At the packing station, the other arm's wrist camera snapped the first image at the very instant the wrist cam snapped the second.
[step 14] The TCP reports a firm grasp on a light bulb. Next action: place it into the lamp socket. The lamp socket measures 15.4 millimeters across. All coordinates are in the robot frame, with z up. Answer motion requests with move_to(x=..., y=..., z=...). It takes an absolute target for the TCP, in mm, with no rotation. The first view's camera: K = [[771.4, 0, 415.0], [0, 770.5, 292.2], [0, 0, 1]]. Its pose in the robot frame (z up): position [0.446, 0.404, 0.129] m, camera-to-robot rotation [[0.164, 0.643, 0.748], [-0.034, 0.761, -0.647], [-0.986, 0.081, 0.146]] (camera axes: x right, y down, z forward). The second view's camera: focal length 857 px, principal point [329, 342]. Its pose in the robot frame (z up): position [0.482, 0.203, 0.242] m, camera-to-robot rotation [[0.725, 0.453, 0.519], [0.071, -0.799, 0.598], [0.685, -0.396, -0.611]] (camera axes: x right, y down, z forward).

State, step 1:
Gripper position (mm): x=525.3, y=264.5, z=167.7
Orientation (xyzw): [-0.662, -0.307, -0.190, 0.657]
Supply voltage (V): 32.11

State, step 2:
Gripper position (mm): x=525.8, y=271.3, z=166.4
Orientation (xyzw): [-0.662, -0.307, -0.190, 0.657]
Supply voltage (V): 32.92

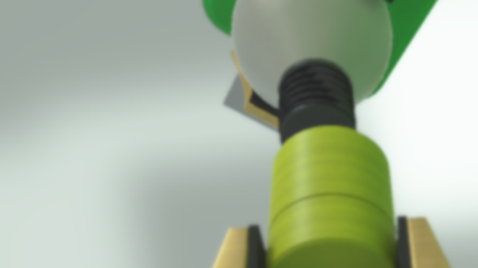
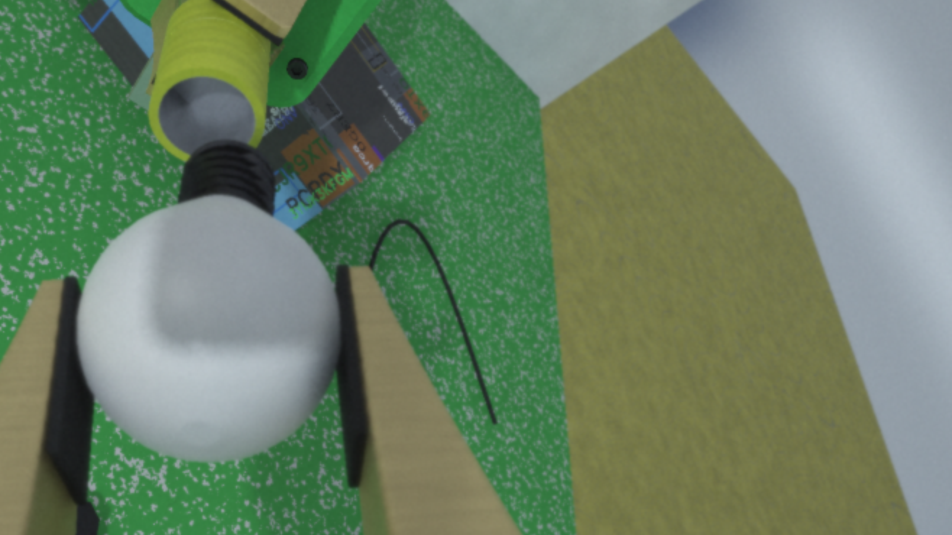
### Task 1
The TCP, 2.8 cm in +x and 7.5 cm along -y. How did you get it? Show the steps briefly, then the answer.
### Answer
Now at x=525.8, y=271.3, z=166.4
Move by x=28.0, y=-75.0, z=0.0
x: 525.8 + 28.0 = 553.8
y: 271.3 - 75.0 = 196.3
z: 166.4 + 0.0 = 166.4
Final answer: move_to(x=553.8, y=196.3, z=166.4)
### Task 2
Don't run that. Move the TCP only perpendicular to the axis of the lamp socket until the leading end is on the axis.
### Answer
move_to(x=522.3, y=270.9, z=163.3)
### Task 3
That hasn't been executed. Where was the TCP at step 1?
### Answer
x=525.3, y=264.5, z=167.7
